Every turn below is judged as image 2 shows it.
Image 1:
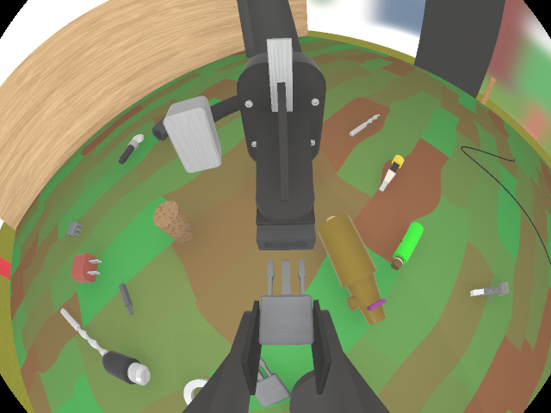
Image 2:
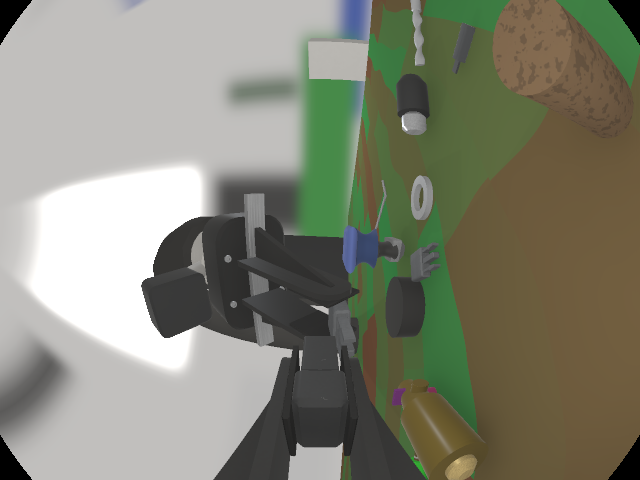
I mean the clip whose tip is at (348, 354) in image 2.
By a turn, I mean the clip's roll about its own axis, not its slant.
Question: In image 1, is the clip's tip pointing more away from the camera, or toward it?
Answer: Away
